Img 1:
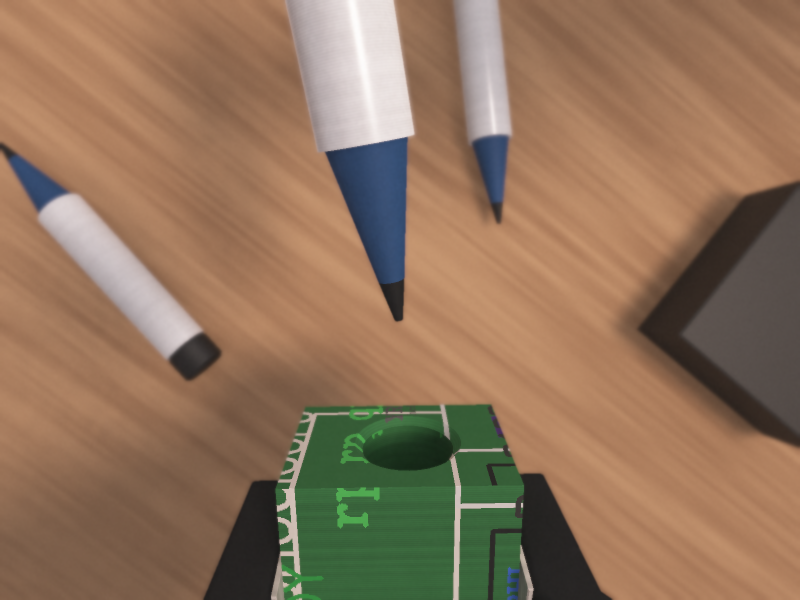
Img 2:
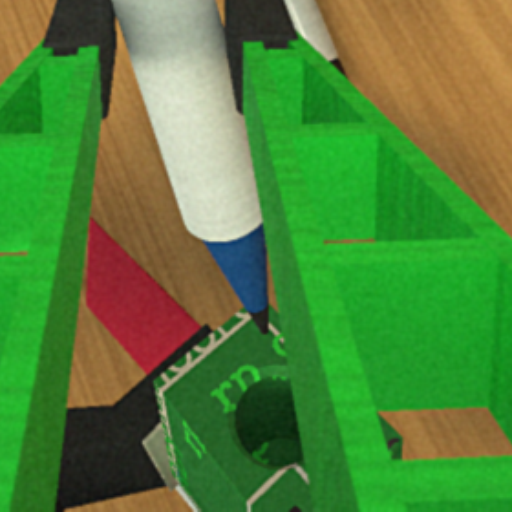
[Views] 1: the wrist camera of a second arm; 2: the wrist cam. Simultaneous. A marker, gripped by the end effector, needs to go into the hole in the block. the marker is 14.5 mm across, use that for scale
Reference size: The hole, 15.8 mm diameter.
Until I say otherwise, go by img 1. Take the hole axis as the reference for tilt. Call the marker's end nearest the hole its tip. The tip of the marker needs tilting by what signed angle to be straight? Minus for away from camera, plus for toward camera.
+4°
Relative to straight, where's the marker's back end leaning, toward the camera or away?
It's leaning toward the camera.
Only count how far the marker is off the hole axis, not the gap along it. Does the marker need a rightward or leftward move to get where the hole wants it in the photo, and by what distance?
Rightward, 1.3 mm
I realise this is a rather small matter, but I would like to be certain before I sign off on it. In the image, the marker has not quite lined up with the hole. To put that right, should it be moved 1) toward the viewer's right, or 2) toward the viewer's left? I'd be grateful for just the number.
1
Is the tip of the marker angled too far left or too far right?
Too far right
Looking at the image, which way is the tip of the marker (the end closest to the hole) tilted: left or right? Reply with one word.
right
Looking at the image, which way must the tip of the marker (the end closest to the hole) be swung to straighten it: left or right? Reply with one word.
left
